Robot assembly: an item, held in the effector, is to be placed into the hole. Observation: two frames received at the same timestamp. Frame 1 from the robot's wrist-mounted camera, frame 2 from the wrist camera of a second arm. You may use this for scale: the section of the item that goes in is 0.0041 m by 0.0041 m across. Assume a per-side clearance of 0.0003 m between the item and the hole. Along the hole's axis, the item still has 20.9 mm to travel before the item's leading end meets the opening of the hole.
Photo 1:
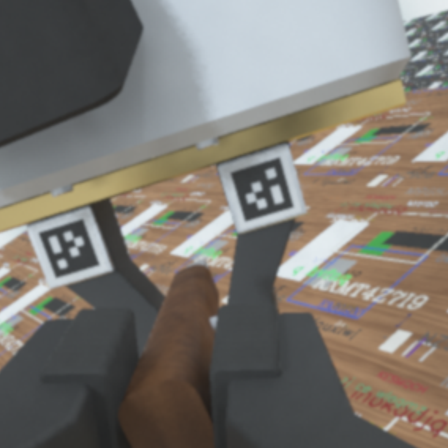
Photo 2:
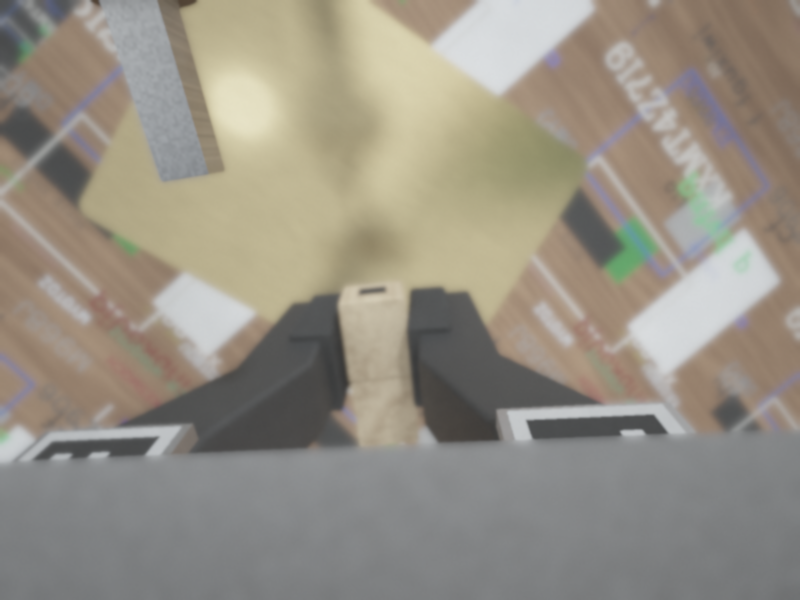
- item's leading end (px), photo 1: (199,270)
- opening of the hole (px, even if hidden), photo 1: (216,378)
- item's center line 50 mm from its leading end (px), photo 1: (181,362)
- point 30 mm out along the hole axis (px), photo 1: (209,445)
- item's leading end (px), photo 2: (195,177)
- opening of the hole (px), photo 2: (372,290)
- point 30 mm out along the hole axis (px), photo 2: (350,108)
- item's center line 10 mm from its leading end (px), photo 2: (155,46)
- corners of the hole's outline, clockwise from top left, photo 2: (360,288), (385,285), (385,292), (358,295)
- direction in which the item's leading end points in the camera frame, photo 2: [0.15, 0.93, 0.35]
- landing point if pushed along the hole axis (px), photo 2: (243,391)
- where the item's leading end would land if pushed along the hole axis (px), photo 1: (206,241)
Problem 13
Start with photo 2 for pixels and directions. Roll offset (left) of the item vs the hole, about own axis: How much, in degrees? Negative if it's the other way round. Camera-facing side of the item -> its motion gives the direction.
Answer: 1.4
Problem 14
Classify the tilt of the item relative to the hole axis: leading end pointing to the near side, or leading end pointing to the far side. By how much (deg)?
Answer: far side, 3.1 degrees
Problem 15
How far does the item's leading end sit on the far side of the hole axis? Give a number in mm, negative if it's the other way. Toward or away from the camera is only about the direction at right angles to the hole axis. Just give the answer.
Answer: -31.6
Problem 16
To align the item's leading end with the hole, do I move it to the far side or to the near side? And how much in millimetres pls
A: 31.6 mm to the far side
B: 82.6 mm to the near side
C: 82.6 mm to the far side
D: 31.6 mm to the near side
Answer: A
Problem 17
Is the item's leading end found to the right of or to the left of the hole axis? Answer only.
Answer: left
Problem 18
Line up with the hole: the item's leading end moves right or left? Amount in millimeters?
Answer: right, 18.1 mm
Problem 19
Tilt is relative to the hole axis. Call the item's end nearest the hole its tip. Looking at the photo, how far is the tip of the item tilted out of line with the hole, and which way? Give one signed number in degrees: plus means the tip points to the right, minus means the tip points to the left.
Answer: 3.9°
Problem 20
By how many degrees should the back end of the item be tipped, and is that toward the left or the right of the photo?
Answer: 3.9°, toward the right.
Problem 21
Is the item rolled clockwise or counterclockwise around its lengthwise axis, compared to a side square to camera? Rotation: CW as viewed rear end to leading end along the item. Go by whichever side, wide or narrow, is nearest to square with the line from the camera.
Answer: clockwise
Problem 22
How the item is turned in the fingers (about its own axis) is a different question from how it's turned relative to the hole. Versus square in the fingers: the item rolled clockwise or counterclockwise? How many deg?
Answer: counterclockwise, 19.6 degrees
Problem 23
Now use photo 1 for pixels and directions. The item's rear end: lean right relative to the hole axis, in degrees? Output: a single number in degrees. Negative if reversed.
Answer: 0.8
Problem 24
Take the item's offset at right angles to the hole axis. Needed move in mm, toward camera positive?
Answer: -35.6 mm
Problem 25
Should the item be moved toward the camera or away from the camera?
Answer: away from the camera
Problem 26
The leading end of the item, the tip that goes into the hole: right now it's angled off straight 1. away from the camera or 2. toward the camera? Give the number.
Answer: 1
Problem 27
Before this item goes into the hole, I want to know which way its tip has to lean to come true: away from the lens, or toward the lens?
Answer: Toward the lens
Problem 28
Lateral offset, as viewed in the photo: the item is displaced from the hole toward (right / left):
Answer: Left
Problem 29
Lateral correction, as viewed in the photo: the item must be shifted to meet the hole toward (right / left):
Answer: Right
